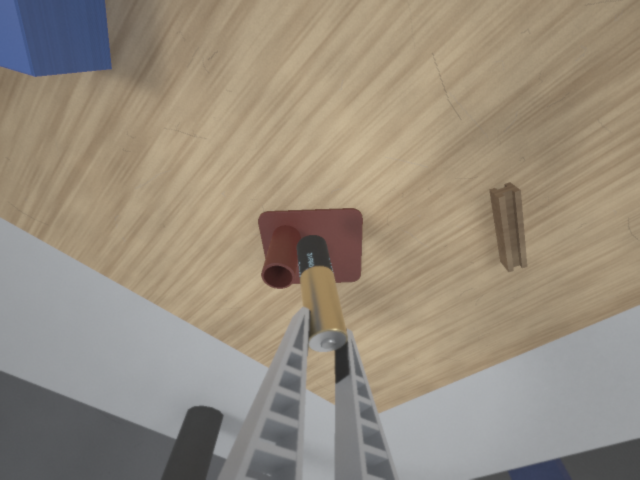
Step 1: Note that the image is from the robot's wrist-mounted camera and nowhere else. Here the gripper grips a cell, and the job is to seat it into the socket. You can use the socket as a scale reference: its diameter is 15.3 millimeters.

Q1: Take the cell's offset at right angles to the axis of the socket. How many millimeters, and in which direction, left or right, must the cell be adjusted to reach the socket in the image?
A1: 14.0 mm, left
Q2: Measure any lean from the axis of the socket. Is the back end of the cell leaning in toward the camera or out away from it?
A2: away
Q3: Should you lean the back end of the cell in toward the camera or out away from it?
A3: toward
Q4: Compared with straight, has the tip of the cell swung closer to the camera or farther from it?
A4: closer
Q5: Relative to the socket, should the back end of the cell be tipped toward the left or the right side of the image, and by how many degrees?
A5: Toward the left side, 10 degrees
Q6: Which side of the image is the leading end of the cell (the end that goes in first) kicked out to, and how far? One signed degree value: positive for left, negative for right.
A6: 10°
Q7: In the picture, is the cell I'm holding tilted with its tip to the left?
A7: Yes
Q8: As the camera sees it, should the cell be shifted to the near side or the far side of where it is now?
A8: the far side
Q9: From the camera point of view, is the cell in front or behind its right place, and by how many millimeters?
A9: In front, 26.3 mm
